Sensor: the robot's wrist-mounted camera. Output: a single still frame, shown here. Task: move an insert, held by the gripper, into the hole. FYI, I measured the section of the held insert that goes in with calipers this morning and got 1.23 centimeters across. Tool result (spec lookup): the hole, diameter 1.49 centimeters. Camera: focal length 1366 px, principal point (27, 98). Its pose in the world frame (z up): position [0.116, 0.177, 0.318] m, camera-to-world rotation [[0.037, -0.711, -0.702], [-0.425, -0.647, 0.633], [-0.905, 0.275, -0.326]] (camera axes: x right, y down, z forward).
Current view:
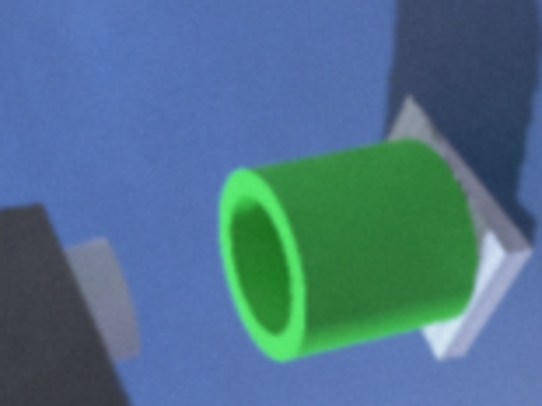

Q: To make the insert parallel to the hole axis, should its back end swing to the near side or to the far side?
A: Near side
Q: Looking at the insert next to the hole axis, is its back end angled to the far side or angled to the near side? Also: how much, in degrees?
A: Far side, 6.0 degrees
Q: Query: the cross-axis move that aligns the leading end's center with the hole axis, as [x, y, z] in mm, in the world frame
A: [0.3, -0.1, 0.0]
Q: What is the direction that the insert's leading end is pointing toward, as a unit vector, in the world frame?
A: [0.11, -0.14, -0.98]
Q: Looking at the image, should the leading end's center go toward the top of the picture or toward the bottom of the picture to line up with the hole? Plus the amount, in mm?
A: Up, 0.1 mm
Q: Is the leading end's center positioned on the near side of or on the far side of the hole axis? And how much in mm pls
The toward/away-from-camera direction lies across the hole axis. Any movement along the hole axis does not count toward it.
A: Far side, 0.2 mm
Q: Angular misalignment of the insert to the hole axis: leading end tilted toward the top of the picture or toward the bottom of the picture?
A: Up
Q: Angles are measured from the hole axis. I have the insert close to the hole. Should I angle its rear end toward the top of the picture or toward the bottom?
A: Top
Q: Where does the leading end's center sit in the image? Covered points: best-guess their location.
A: (118, 296)
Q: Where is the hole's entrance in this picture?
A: (259, 264)
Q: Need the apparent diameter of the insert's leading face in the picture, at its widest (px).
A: 123 px
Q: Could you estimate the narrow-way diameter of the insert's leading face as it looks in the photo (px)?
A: 21 px
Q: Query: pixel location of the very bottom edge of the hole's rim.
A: (276, 335)
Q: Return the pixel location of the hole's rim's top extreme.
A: (242, 194)
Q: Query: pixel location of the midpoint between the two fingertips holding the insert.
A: (8, 313)
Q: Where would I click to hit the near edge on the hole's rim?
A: (287, 258)
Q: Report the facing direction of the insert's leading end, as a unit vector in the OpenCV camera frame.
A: [0.95, -0.26, 0.15]
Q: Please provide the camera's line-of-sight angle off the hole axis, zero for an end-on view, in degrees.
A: 67.9 degrees
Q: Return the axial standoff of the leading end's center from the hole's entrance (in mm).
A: 15.6 mm
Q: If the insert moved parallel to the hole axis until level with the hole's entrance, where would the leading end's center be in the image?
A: (259, 265)
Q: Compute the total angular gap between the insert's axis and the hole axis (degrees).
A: 7.3 degrees
